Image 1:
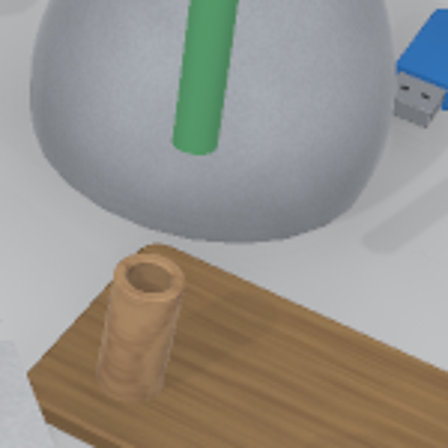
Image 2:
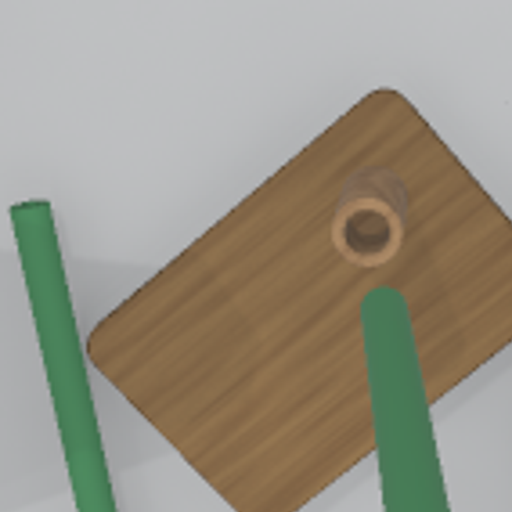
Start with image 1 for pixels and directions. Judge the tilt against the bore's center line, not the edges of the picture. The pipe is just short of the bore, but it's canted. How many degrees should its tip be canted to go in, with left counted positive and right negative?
+3°
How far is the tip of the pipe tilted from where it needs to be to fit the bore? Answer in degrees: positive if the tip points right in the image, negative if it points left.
+3°
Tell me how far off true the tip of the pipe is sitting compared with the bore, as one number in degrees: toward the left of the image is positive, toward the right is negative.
-3°
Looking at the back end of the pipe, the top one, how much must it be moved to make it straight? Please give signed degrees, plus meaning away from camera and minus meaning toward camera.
-5°
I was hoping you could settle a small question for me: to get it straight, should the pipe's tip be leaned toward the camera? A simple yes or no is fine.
No
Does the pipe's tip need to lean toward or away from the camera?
It needs to lean away from the camera.
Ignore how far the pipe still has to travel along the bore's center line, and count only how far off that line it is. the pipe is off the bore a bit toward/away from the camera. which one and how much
away, 5.8 mm
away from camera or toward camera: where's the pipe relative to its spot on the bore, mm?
away from camera, 5.8 mm
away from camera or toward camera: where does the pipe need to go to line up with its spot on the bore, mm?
toward camera, 5.8 mm
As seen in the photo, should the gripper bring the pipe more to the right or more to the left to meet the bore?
It should bring it more to the left.
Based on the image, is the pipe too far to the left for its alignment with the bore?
No
